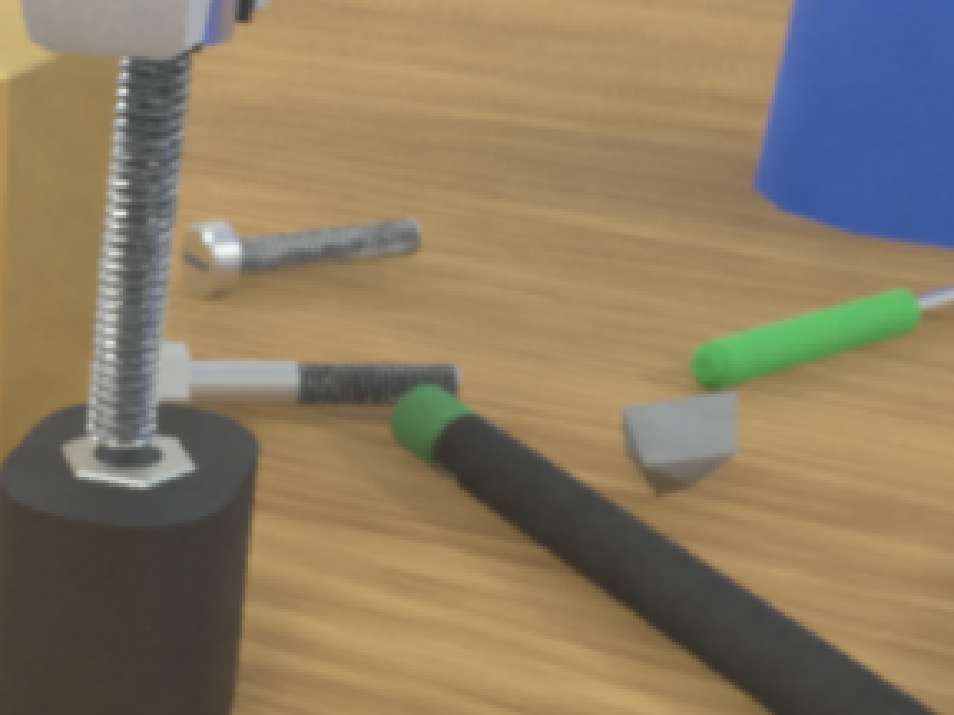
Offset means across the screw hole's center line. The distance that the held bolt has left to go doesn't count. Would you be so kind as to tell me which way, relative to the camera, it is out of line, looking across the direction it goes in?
Toward the camera
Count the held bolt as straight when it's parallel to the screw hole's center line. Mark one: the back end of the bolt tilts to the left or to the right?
right
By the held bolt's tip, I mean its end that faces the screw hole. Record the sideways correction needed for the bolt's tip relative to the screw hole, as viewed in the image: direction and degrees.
Right, 2°
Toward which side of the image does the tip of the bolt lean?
Left
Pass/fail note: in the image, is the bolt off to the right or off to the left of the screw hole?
Off to the left
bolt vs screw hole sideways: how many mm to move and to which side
1.1 mm, right
